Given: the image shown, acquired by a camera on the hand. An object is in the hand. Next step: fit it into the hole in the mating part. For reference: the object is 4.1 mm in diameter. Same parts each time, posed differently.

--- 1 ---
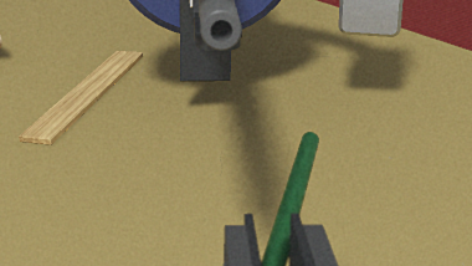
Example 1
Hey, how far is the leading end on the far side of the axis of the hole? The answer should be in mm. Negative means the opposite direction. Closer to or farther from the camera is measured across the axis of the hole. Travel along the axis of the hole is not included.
31

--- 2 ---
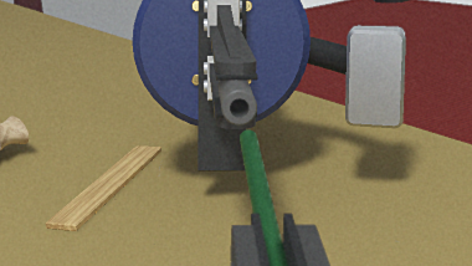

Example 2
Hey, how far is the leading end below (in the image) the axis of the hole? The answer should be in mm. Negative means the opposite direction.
3

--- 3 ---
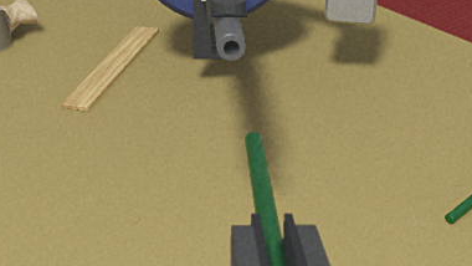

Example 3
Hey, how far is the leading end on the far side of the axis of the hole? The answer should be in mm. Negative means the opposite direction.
1
